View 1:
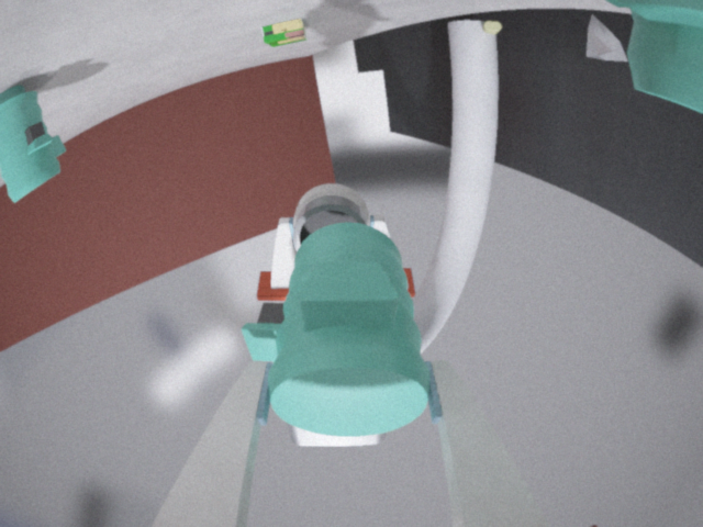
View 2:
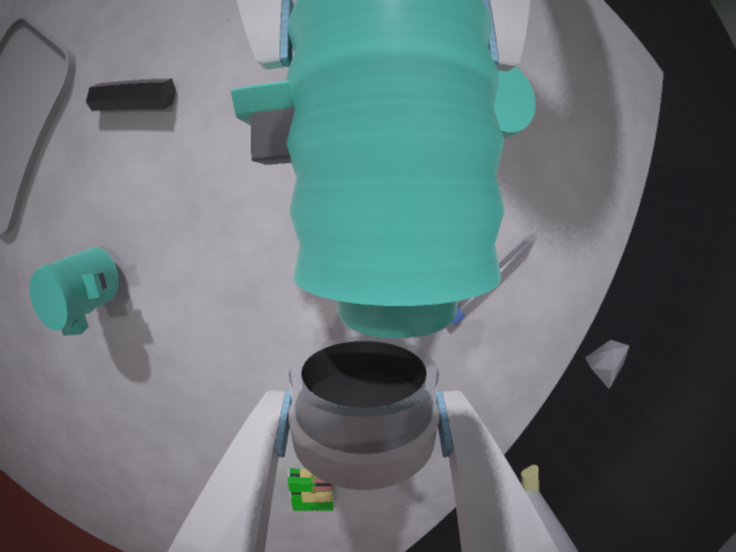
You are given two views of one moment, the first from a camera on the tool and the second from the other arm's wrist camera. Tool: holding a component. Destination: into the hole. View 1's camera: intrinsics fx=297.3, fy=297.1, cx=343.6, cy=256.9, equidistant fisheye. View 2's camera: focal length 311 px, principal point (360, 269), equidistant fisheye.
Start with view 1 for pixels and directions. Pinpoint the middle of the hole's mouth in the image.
(331, 239)

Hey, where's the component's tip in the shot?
(347, 257)

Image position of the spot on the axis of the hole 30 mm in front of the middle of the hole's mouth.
(329, 279)

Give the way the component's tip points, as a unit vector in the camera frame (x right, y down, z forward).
[0.00, -0.56, 0.83]

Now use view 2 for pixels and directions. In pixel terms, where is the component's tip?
(396, 313)

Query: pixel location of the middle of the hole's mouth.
(363, 368)

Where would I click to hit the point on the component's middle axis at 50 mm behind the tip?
(392, 82)

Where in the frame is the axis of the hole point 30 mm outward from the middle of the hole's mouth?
(363, 243)

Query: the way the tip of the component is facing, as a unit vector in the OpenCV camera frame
[0.03, 0.97, 0.24]

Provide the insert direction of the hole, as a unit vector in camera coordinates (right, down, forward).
[0.00, 0.97, 0.24]

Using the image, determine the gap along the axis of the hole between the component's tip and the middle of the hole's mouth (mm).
14.5 mm

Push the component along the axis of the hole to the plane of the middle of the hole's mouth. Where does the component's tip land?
(394, 369)

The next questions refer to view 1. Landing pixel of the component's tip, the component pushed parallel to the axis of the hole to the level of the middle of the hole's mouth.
(347, 239)

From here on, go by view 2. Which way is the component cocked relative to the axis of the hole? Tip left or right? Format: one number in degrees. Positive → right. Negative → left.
+1

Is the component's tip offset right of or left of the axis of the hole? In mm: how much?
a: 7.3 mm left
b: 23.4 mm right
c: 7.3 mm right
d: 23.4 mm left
c

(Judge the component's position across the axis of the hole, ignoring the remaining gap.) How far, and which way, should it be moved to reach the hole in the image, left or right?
7.3 mm left
